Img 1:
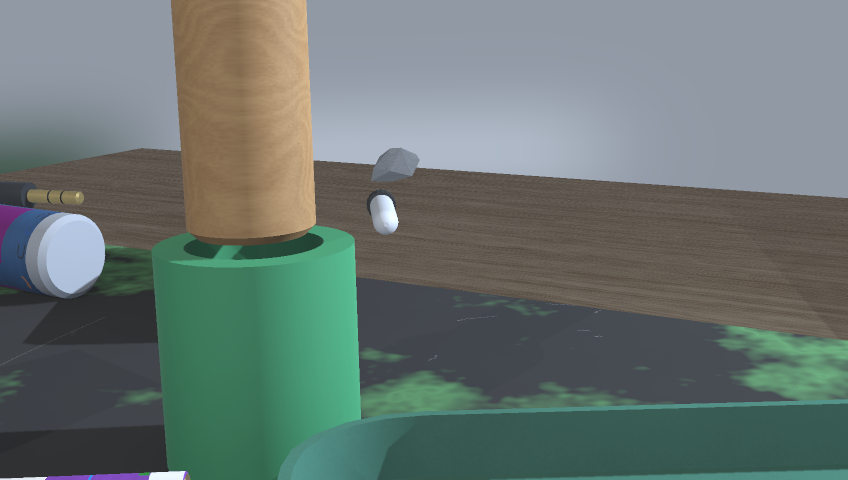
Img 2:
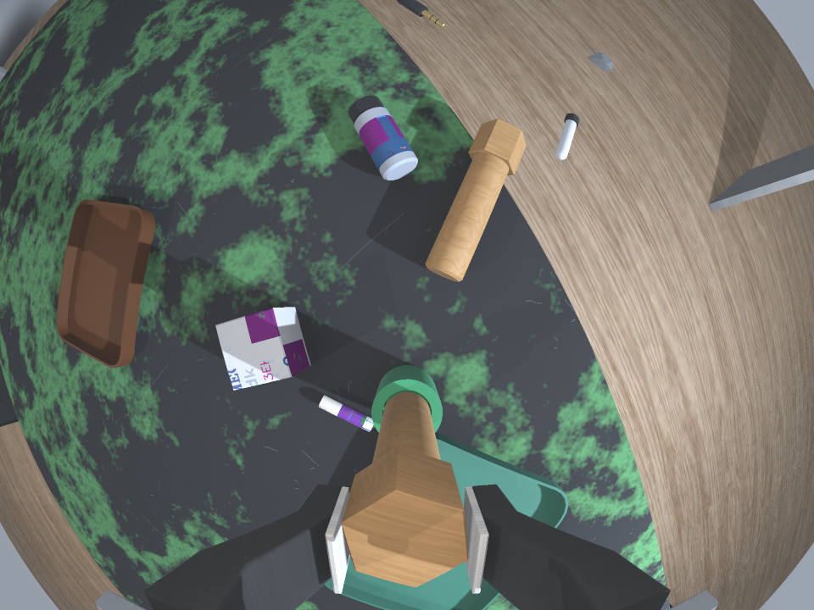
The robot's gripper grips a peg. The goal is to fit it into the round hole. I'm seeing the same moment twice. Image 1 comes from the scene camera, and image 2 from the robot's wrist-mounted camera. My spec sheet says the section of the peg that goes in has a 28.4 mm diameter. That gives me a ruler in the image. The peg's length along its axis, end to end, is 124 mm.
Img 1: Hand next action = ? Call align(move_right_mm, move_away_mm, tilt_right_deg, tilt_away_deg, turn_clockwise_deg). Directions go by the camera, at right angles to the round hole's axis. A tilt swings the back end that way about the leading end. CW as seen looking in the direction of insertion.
align(0.3, -0.8, 0, 0, 0)
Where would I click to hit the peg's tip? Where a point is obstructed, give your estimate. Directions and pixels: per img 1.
[252, 233]
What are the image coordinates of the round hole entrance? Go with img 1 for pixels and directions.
[254, 243]
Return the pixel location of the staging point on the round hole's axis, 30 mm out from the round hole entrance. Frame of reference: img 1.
[246, 108]
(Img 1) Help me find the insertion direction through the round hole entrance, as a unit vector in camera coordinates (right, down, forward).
[0.02, 0.98, 0.21]
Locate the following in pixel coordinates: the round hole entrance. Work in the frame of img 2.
[407, 413]
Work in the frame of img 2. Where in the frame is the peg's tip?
[407, 413]
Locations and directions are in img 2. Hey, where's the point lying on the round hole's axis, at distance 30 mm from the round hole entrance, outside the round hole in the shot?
[407, 430]
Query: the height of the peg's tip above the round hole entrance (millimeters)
2.1 mm
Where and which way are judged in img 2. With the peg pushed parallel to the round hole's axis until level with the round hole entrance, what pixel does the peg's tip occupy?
[407, 412]
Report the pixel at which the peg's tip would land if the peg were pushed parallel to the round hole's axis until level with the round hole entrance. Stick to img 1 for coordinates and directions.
[252, 243]
